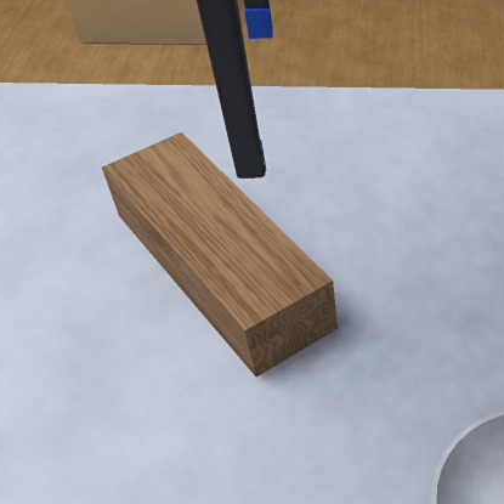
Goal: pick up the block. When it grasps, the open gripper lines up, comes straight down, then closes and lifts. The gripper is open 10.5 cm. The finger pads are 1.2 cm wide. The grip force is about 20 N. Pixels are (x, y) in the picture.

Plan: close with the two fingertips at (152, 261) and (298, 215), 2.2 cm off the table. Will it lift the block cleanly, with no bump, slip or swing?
Yes.
